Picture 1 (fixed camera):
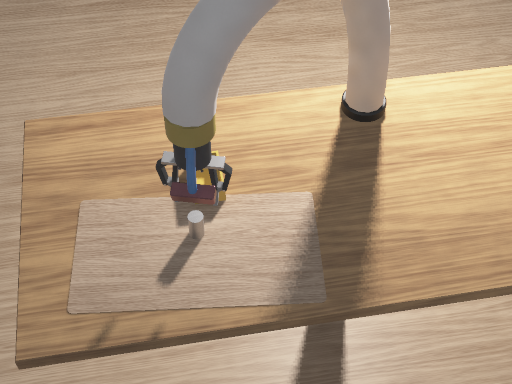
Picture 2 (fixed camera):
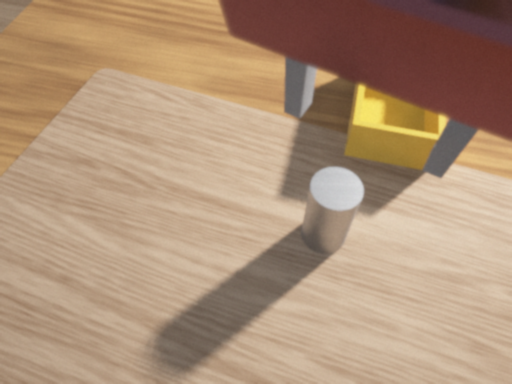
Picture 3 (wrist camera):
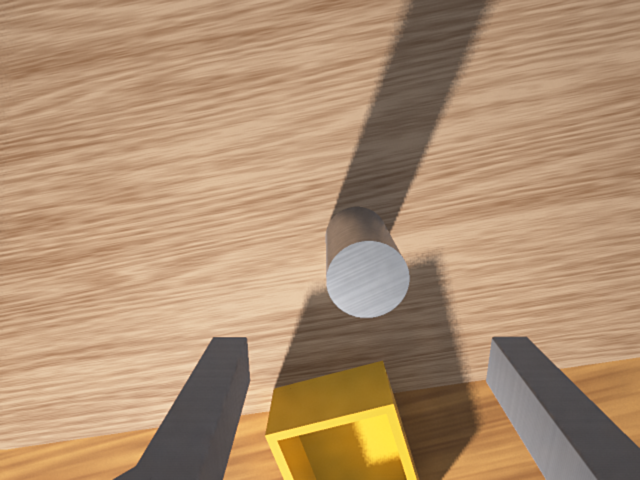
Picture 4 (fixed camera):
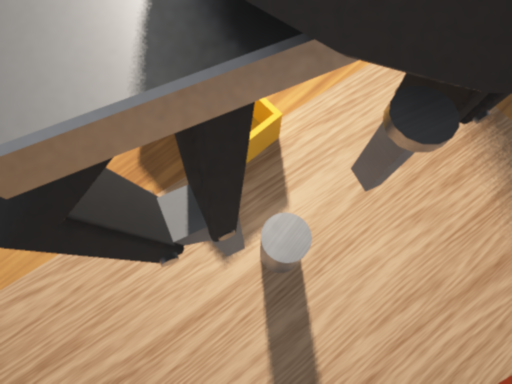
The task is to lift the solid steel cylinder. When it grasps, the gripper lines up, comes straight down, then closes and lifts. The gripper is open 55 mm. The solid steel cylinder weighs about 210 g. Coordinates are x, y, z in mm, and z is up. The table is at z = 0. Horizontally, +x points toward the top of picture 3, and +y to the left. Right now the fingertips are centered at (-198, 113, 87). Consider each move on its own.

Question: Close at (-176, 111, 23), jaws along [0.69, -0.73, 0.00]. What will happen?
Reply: A finger catches its edge, and pushes it aside.

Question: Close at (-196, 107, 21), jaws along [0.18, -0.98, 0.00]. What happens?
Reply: It's held firmly, and lifts cleanly.

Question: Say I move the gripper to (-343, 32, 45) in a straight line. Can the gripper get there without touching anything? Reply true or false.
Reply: true

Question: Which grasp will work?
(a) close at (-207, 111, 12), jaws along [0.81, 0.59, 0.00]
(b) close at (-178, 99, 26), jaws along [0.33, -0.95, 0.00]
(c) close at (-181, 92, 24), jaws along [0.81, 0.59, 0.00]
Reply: (a)

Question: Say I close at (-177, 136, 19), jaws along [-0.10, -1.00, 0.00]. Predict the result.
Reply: A finger hits the solid steel cylinder on the way in.

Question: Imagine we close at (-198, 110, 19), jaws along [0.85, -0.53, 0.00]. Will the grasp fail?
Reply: No.

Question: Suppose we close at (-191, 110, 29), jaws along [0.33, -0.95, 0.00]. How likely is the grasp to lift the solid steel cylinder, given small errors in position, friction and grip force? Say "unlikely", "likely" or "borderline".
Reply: likely

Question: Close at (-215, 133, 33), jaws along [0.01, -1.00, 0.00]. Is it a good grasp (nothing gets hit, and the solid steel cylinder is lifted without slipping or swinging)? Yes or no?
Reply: No

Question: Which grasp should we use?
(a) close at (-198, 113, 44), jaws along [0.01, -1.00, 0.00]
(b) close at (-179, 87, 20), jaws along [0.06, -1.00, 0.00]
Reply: (a)

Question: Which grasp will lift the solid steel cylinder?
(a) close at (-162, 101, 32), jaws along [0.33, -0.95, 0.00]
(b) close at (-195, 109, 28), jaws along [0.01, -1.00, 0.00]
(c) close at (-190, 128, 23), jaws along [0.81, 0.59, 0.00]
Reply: (b)

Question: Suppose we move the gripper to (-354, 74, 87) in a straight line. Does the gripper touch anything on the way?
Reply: No.
